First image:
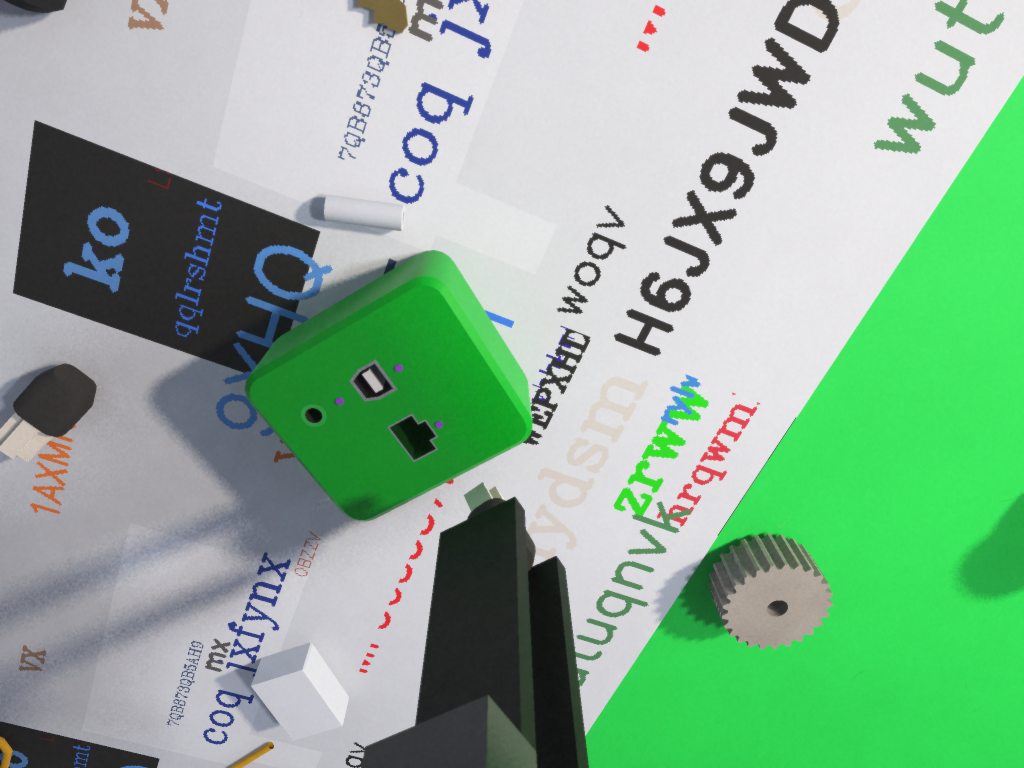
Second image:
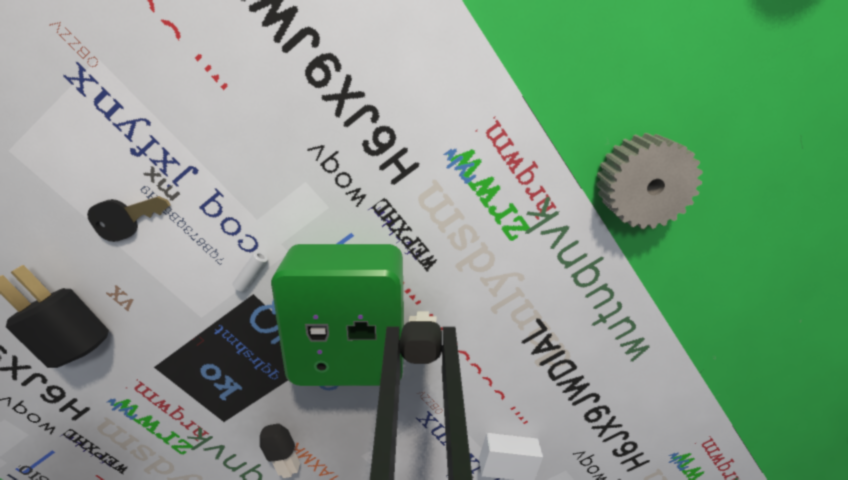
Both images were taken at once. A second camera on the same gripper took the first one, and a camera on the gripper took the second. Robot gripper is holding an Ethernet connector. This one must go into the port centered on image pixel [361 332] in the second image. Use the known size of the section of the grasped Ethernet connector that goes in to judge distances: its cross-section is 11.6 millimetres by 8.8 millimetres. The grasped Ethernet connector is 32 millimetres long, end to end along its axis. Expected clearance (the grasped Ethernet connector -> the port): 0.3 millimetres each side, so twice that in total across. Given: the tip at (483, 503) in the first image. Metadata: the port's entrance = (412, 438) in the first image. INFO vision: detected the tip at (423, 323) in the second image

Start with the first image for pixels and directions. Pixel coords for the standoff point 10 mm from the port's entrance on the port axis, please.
(409, 457)

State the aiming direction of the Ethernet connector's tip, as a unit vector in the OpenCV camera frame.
[-0.25, -0.25, 0.93]

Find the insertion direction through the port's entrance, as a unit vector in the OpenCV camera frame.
[-0.03, -0.43, 0.90]

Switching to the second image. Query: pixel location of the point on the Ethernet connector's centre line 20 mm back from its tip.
(421, 339)

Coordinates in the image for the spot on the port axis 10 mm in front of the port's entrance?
(358, 346)

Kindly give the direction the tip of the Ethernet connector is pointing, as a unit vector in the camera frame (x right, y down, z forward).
[0.02, -0.15, 0.99]

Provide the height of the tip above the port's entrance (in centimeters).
0.17

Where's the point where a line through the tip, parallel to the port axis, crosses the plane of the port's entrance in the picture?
(423, 321)

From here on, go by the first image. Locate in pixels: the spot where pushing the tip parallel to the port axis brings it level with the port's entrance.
(483, 499)

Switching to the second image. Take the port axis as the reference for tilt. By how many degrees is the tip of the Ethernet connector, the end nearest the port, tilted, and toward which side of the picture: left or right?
3.7° to the right

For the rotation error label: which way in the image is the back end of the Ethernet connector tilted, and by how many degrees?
Left, 3.7°

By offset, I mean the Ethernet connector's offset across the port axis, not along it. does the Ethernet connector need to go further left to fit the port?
yes

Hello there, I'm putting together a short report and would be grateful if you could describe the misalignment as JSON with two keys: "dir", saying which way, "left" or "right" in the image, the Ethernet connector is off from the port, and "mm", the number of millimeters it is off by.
{"dir": "right", "mm": 26.7}

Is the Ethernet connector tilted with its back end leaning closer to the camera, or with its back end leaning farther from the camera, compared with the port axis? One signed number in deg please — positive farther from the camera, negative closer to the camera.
-15.8

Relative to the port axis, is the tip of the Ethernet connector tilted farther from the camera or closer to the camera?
Farther

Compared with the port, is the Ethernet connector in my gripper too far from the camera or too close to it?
It's too close to the camera.

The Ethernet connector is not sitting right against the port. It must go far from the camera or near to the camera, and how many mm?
Far from the camera, by 9.1 mm.
